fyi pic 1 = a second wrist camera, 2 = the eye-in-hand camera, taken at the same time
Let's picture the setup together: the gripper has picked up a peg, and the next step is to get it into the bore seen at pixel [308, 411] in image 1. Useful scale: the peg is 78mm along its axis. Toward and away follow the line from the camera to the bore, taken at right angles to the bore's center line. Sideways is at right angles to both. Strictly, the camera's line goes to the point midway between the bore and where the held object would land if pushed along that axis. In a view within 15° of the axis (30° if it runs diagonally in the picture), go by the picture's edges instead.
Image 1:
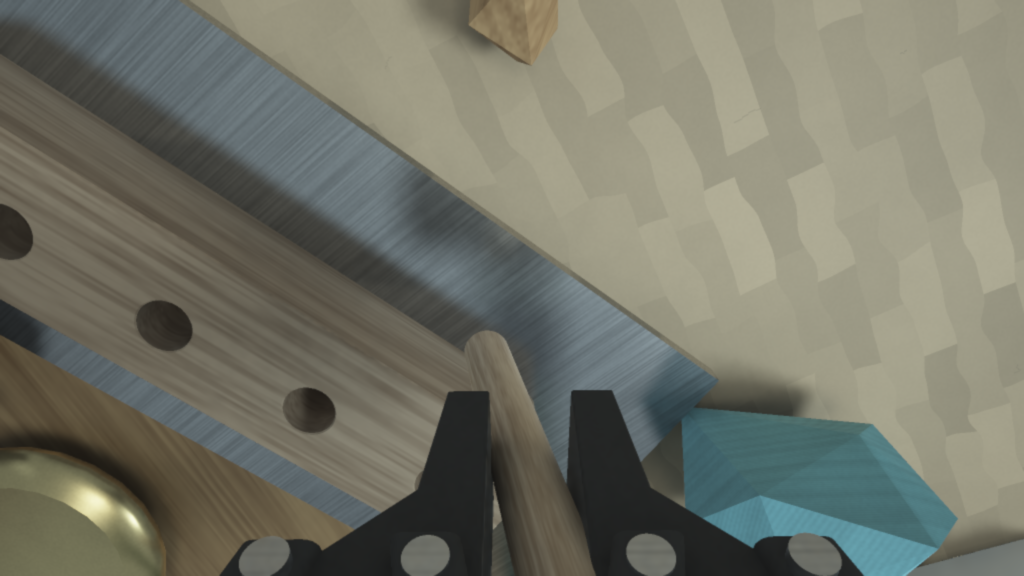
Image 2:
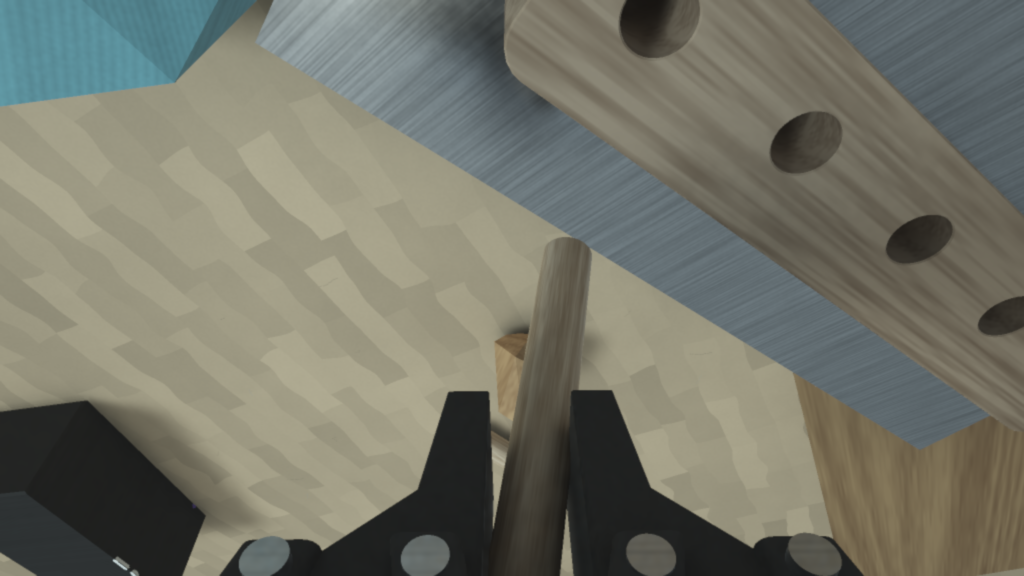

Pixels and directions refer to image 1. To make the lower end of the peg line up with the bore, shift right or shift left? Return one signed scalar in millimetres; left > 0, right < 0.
31.1
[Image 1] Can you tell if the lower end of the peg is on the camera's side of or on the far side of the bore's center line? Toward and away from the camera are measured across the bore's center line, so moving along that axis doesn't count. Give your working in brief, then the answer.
Image 1: tip at (486, 351), bore at (308, 411)
Image 2: tip at (567, 255), bore at (806, 144)
Let g be the gap along the axis, d the offset away from image 1's camera, and s the offset to the right in image 1
s ≈ 31.1 mm
In image 1 it looks -25.7 mm out along the axis: 0.59 g + 0.79 d - 0.14 s = -25.7
In image 2 it looks -7.8 mm out along the axis: 0.6 g - 0.33 d - 0.73 s = -7.8
Solving: g = 7.1 mm, d = -32.3 mm
So: camera's side
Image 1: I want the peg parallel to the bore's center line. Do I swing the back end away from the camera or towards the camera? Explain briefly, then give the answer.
Tip at (486, 351)
50 mm back along its center line: (533, 497)
If it were straight, that would be at (470, 527)
The difference has a component of 43.9 px towards the camera
At about 6.53 px/mm, that's 43.9 / 6.53 = 6.7 mm
Its back end leans asin(6.7 / 50) = 8° that way, so its tip points away from the camera
So: away
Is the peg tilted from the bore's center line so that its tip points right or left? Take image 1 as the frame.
left
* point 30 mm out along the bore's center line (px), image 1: (257, 501)
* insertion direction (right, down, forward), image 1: [0.01, -0.36, 0.93]
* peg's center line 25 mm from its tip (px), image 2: (552, 363)
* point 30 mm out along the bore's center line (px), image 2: (885, 251)
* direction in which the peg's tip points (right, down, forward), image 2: [0.16, -0.72, 0.68]
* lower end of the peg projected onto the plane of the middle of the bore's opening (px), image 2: (564, 232)
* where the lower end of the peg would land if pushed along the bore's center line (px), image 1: (487, 336)
